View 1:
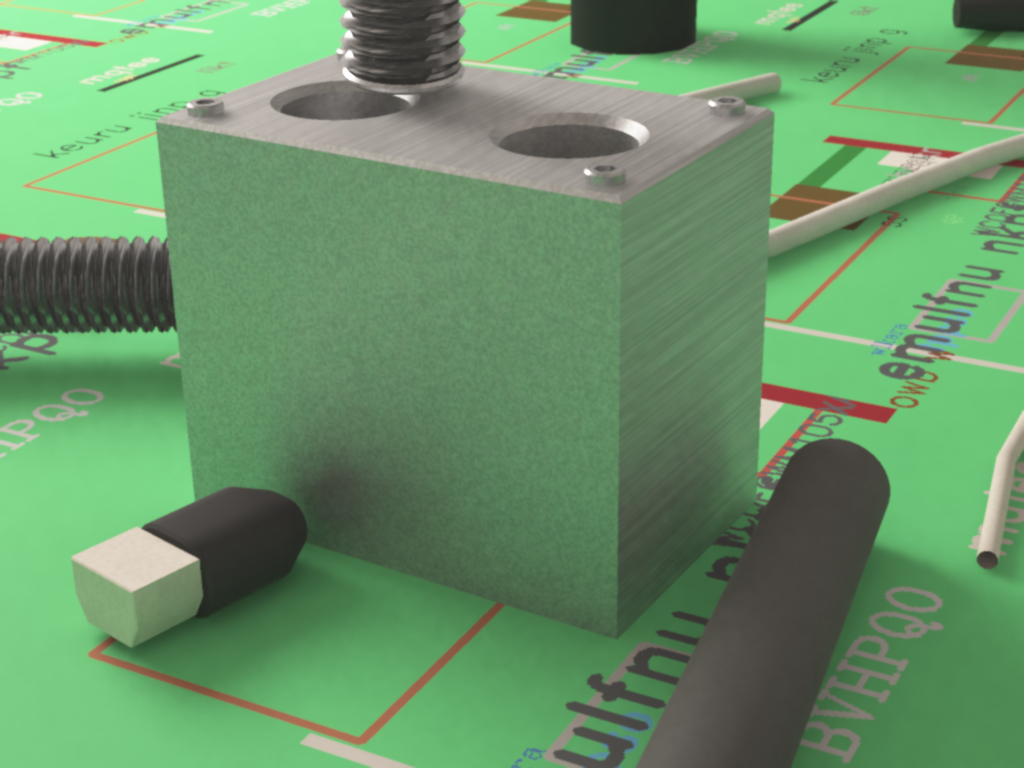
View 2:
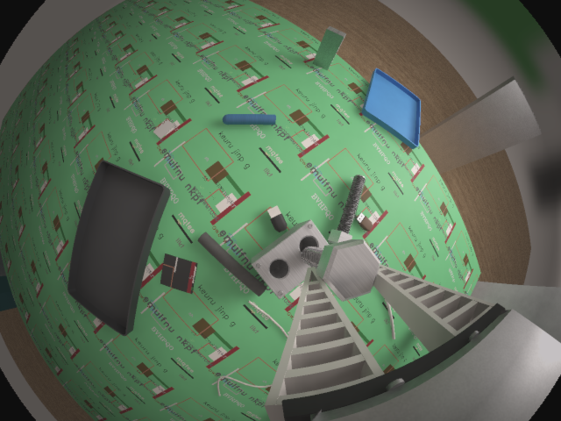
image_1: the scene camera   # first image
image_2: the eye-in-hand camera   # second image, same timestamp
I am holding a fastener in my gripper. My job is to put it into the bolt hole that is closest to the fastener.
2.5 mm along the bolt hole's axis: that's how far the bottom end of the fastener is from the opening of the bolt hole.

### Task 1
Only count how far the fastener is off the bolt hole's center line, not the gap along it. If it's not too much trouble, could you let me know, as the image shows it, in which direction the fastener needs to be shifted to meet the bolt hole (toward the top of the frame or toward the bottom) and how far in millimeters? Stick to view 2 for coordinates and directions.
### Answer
Toward the top of the frame, 9.7 mm
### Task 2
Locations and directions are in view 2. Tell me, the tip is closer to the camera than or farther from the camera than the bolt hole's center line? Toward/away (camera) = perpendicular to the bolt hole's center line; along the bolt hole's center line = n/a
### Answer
Farther
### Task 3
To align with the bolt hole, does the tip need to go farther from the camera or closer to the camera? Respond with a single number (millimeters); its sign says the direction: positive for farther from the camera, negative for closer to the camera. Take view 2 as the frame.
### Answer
-2.4
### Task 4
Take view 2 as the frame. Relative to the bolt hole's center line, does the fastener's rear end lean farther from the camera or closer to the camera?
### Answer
Closer
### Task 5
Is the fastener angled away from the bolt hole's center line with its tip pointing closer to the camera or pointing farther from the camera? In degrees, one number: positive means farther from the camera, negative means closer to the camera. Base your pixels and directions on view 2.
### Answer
4
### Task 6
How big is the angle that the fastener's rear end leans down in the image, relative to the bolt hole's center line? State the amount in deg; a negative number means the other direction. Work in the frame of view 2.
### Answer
1
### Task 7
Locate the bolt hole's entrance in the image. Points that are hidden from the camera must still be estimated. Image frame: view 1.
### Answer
[345, 99]
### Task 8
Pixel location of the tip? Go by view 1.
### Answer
[403, 76]
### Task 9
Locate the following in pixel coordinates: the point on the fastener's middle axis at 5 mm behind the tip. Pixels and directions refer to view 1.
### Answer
[403, 45]
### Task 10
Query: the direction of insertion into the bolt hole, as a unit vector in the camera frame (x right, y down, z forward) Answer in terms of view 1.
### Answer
[0.02, 0.91, 0.42]
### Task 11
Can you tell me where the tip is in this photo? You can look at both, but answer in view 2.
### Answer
[309, 255]
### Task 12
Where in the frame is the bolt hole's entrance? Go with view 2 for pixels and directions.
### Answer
[308, 246]
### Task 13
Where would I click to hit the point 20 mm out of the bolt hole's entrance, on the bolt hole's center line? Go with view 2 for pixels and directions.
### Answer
[314, 246]
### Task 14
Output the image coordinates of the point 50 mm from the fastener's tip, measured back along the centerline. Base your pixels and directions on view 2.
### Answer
[322, 259]
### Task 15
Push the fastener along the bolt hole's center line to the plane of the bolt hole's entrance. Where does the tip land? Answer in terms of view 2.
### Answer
[309, 255]
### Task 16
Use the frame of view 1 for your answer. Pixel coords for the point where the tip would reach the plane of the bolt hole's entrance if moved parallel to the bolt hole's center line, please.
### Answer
[404, 91]
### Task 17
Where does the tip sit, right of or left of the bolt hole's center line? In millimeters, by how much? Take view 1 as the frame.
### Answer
Right, 9.4 mm
